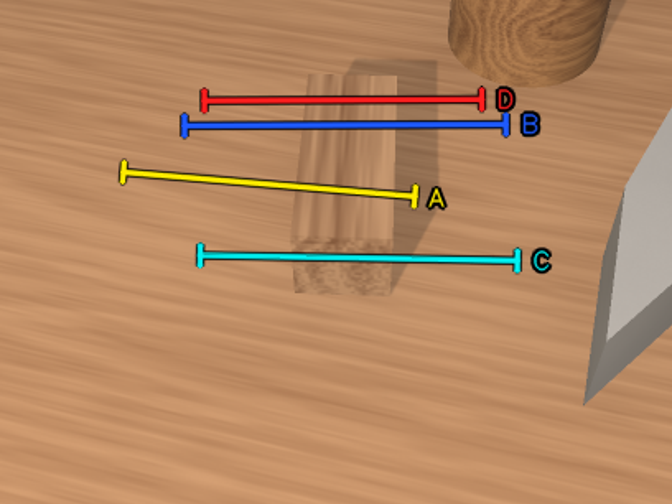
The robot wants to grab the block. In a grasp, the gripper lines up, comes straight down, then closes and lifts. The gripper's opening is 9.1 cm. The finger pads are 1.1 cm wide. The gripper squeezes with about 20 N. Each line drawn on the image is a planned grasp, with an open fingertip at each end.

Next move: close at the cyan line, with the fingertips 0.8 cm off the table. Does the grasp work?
Yes
